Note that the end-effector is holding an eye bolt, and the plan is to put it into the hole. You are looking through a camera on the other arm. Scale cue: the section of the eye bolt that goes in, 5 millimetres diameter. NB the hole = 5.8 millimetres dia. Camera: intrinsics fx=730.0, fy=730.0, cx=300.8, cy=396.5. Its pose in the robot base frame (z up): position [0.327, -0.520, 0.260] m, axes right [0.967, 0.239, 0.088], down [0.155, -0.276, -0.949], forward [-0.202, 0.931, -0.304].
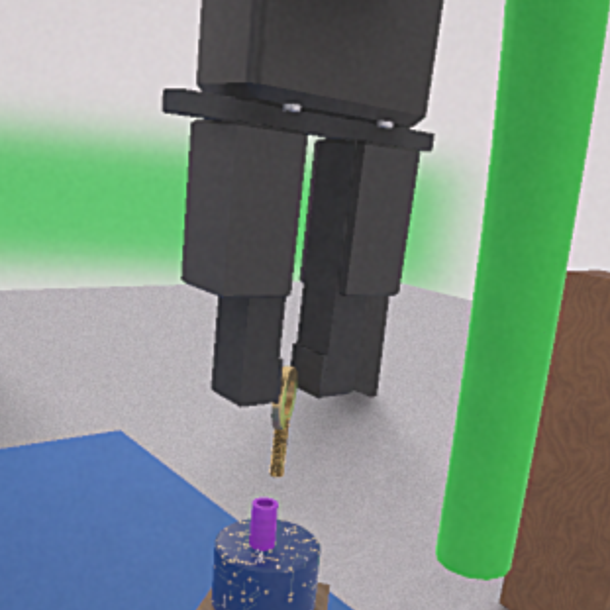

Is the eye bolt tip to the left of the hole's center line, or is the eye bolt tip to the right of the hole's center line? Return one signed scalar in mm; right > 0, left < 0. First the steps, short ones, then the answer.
Tip at [276, 475], hole at [265, 503]
Gap along the axis ≈ 7.5 mm
Pushed straight in, it lands at [274, 495]
Its miss has a component of 8.8 px right
Scale that way ≈ 3.0 px/mm
Offset = 8.8 / 3.0 = 2.9 mm
Final answer: 2.9
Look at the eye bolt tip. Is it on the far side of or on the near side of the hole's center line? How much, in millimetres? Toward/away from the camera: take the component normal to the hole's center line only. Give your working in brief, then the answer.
Tip at [276, 475], hole at [265, 503]
Gap along the axis ≈ 7.5 mm
Pushed straight in, it lands at [274, 495]
Its miss has a component of 8.4 px to the far side
Scale that way ≈ 1.32 px/mm
Offset = 8.4 / 1.32 = 6.4 mm
Final answer: 6.4 mm to the far side
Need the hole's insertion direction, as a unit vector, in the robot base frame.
[0.00, 0.00, -1.00]
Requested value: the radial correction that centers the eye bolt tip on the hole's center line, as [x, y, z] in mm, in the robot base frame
[-1.3, -6.9, 0.0]
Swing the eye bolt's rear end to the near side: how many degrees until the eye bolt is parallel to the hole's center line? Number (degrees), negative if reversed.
0
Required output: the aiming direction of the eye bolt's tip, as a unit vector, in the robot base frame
[-0.02, -0.01, -1.00]
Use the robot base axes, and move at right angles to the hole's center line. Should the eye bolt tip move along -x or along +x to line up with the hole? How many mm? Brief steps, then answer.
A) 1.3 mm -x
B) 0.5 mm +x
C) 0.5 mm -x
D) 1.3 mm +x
Move right ≈ -2.9 mm, along [0.97, 0.24, 0.00]
Move to the far side ≈ -6.3 mm, along [-0.24, 0.97, 0.00]
x: -2.9 × 0.97 + -6.3 × -0.24 = -1.3 mm
Final answer: A
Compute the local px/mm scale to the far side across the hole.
1.4
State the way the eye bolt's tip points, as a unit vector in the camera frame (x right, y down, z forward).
[-0.11, 0.95, 0.30]
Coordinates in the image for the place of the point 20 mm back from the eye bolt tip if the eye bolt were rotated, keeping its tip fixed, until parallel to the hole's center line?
[281, 418]
